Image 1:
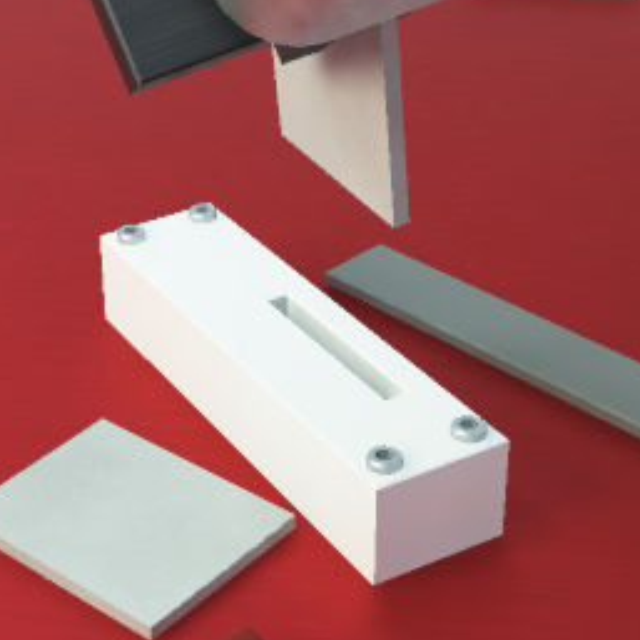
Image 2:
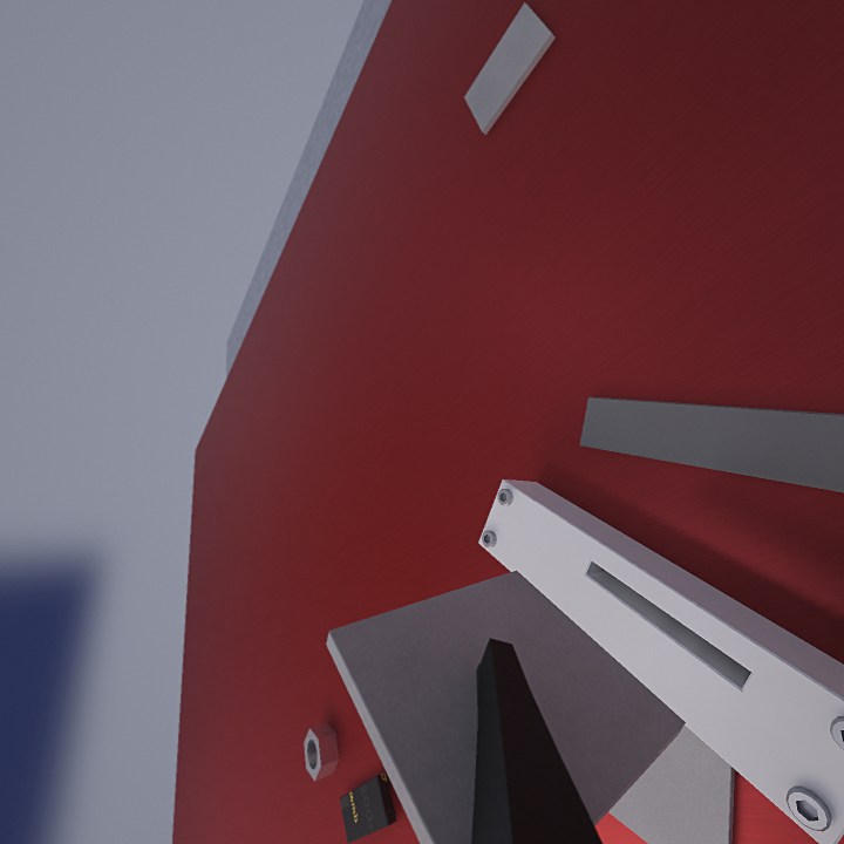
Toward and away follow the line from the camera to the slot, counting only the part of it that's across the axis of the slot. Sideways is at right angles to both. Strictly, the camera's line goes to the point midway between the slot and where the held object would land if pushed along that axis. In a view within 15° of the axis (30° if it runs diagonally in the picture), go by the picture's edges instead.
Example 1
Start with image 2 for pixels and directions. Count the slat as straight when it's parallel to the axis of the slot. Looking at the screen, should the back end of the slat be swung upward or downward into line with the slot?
upward
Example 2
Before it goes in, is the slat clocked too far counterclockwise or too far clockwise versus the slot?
clockwise
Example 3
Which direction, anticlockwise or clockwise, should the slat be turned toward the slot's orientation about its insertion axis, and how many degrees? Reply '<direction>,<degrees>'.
anticlockwise,3
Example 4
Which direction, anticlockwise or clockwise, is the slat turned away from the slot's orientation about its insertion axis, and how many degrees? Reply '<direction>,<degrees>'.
clockwise,3
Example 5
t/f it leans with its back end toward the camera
false
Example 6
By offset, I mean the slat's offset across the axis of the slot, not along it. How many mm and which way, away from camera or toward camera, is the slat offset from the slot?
1.3 mm toward the camera.
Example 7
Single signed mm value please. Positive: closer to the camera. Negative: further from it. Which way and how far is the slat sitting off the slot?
1.3
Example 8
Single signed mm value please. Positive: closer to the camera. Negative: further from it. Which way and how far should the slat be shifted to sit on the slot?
-1.3
